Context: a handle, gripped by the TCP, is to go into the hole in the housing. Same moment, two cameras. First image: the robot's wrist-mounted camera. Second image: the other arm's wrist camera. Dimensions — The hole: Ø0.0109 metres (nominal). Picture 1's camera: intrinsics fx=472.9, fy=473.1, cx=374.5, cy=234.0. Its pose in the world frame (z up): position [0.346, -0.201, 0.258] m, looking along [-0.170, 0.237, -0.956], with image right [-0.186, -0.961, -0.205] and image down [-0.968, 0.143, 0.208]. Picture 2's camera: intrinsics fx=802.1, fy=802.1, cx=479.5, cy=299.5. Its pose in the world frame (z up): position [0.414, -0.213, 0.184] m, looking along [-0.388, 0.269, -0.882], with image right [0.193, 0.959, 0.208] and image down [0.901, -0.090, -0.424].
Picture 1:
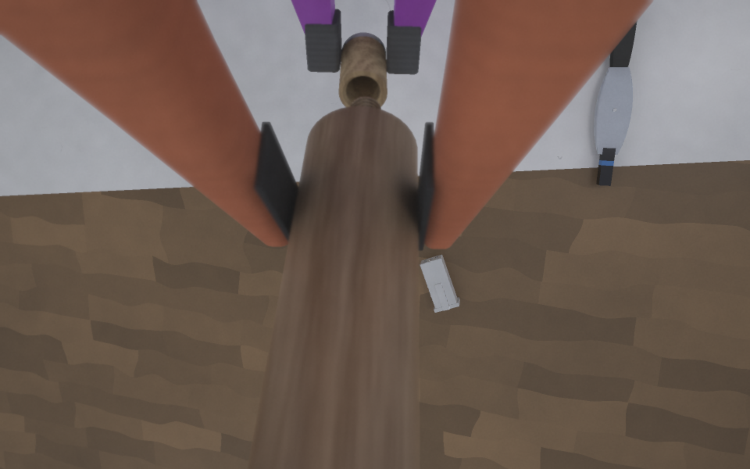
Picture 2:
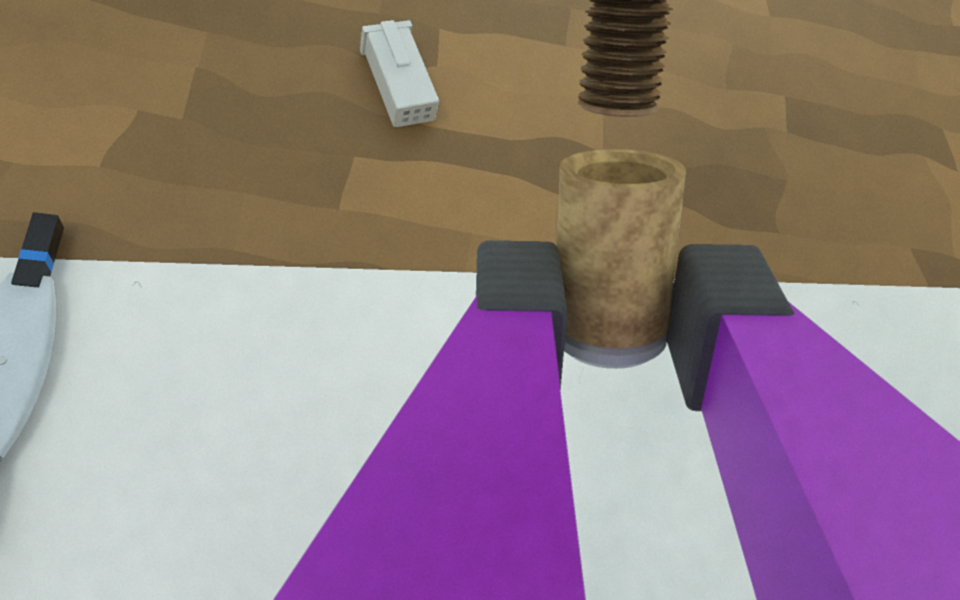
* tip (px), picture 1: (365, 109)
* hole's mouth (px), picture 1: (363, 93)
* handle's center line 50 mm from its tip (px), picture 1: (355, 234)
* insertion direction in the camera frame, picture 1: [-0.01, -0.76, 0.65]
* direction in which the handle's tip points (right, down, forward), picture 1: [0.04, -0.77, 0.64]
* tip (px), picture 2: (617, 107)
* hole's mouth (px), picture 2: (622, 167)
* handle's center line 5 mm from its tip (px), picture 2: (622, 65)
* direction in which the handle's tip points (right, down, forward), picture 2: [-0.04, 0.89, 0.45]
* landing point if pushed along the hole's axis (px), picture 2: (613, 164)
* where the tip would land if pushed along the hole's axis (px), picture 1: (365, 96)
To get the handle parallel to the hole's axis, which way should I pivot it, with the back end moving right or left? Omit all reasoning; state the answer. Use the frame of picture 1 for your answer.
right
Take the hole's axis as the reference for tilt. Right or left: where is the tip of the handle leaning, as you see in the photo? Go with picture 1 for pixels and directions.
right
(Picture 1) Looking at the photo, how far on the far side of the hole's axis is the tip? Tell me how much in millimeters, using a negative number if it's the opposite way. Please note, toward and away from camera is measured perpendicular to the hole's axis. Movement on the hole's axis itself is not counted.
+1.2
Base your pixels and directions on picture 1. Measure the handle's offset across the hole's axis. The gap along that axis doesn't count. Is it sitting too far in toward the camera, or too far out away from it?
Too far out away from it
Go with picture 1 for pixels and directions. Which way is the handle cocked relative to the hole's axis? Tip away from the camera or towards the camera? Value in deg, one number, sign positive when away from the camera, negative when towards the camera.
-1
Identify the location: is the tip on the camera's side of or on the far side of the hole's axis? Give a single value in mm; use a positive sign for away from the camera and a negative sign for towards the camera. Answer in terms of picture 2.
+1.1
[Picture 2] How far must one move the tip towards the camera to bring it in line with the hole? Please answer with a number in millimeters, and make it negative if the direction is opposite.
+1.1
